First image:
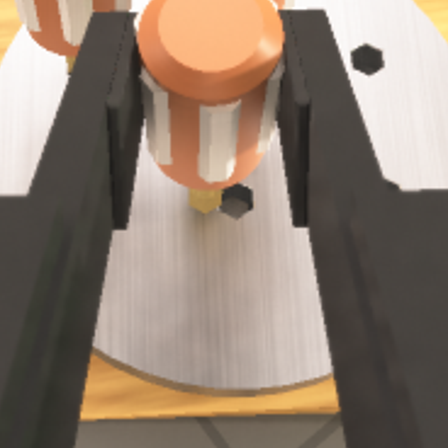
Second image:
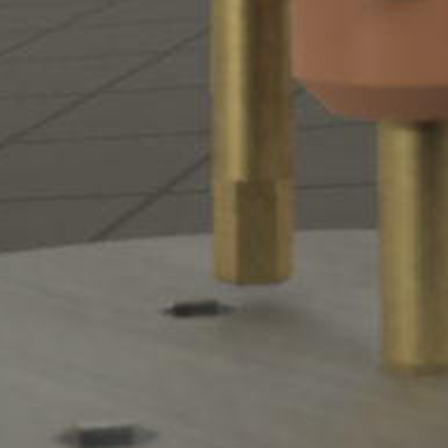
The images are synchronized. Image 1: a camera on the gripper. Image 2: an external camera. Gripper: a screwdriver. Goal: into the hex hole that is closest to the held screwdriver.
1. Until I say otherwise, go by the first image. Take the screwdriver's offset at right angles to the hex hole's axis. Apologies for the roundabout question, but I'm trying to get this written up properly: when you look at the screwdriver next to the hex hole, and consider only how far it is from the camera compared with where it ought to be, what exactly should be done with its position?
Move it farther from the camera
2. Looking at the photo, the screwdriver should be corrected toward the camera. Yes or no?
No
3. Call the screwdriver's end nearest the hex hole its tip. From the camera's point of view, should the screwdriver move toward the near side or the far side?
Toward the far side.
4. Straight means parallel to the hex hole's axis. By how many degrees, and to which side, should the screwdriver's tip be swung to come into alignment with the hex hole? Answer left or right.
2 degrees, left
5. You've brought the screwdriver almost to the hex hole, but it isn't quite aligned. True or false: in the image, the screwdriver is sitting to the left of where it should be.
True
